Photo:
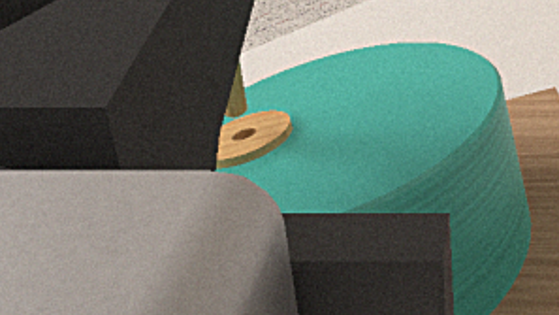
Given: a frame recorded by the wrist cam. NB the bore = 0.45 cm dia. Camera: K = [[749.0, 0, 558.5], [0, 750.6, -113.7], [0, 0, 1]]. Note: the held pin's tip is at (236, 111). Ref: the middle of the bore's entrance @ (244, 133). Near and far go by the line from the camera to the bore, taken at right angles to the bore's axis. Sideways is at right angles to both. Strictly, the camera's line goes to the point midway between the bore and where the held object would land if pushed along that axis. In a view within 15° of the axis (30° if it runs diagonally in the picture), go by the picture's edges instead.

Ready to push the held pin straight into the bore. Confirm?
Not yet. Tilt the held pin's back end 5° left and 14° to the far side, pivoting on its tip. Shift the held pin 0.8 mm to the far side. Then push it straight in.
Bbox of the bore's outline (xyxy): [232, 127, 256, 140]
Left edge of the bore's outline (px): (232, 138)
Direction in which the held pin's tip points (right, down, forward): [-0.02, 0.93, 0.37]
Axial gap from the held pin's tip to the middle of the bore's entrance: 5.4 mm
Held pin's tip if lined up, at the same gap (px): (237, 109)
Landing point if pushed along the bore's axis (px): (243, 136)
